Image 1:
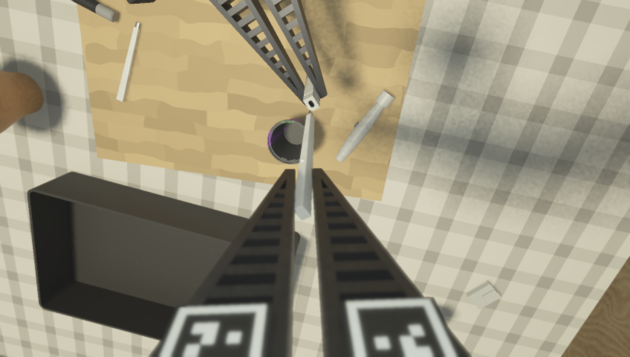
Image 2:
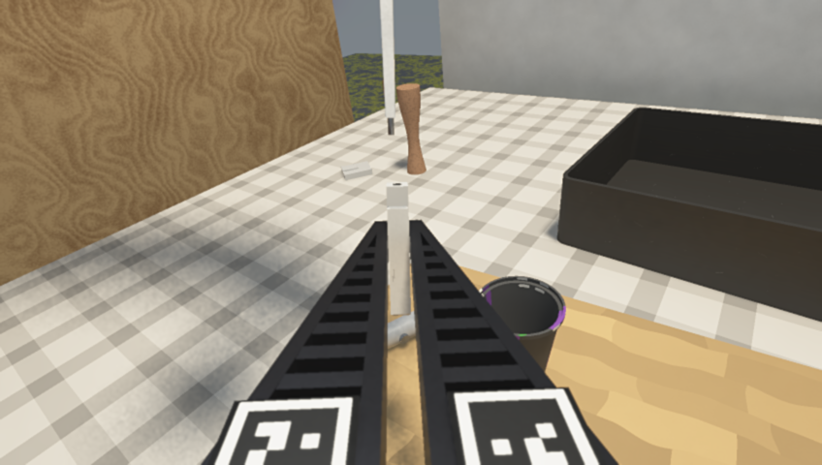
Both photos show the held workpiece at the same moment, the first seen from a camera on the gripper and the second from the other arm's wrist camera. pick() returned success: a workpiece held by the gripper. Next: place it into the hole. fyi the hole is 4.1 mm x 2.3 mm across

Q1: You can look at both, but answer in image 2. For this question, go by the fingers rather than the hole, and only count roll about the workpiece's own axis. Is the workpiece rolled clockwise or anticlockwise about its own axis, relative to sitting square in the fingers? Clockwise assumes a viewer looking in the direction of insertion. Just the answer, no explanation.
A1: anticlockwise
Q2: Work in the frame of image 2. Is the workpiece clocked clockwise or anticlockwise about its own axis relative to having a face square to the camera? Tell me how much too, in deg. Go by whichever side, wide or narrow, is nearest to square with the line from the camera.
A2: Can't tell exactly from this view: probably between 8° clockwise and 27° anticlockwise. A closer look or another angle would help.
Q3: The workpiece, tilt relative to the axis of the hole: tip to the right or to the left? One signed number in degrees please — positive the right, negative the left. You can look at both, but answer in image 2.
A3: 0
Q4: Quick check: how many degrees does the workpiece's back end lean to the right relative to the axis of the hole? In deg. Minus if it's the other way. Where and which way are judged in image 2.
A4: 0
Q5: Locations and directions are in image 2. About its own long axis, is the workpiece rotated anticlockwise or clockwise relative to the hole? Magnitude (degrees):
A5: Unclear from this view: somewhere between 13° clockwise and 23° anticlockwise. I'd look again from closer, or from another side.
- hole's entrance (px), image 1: [311, 104]
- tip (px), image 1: [310, 113]
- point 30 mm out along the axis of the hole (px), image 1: [309, 133]
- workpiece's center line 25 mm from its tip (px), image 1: [308, 139]
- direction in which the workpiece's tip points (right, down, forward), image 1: [0.03, -0.63, 0.78]
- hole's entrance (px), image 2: [397, 184]
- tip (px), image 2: [391, 134]
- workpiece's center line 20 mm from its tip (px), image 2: [388, 56]
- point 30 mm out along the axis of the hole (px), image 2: [393, 71]
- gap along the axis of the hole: 13.7 mm
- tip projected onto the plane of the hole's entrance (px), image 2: [392, 185]
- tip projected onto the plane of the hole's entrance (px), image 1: [311, 100]
